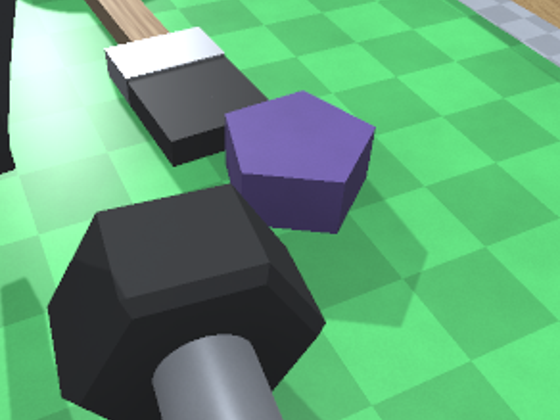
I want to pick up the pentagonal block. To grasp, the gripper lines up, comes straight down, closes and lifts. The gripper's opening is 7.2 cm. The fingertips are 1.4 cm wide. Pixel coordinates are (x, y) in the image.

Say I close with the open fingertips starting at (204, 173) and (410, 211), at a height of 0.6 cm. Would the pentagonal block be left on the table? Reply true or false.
false
